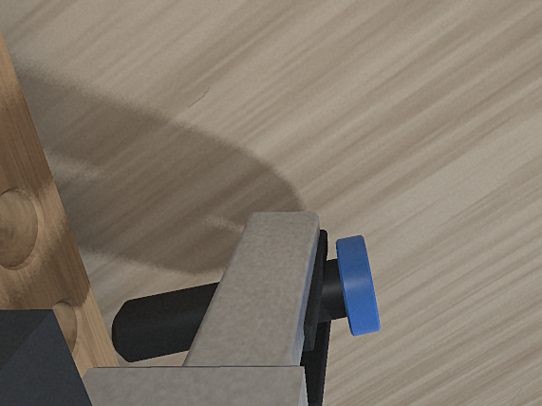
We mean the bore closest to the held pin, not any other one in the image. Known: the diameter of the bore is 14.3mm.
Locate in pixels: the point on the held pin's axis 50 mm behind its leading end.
[346, 286]

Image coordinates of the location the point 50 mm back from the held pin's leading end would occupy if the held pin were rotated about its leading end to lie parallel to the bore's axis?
[348, 308]

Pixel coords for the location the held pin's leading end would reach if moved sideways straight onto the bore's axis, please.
[121, 329]

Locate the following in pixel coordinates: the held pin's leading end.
[122, 332]

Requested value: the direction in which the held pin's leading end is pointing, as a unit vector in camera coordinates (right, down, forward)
[-0.98, 0.18, -0.08]

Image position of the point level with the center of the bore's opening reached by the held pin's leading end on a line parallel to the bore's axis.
[64, 338]

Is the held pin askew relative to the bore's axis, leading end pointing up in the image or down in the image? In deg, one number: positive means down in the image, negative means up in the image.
5

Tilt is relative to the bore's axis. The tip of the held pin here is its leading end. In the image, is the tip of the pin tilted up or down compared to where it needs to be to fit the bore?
down

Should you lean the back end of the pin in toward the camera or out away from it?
away

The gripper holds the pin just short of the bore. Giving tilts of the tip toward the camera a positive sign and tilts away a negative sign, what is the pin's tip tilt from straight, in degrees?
-5°

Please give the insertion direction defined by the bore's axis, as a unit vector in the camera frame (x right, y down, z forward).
[-0.99, 0.06, -0.13]

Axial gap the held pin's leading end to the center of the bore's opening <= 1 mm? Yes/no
No

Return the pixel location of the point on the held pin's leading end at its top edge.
[122, 310]

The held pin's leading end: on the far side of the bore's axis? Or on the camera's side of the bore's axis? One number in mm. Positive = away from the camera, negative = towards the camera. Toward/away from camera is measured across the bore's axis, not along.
1

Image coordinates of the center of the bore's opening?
[63, 335]

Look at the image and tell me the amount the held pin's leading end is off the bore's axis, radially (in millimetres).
1 mm
